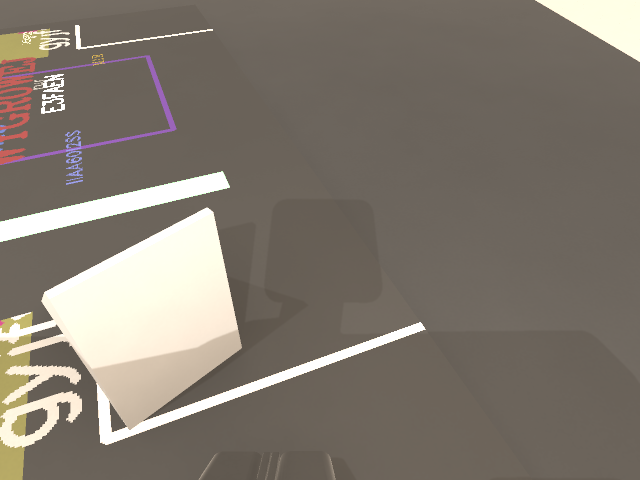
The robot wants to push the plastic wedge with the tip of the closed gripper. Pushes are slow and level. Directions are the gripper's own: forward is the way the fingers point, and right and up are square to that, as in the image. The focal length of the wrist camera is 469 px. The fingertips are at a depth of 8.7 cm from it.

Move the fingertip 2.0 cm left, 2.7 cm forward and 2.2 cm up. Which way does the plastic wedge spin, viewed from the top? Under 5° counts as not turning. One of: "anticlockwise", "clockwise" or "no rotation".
anticlockwise
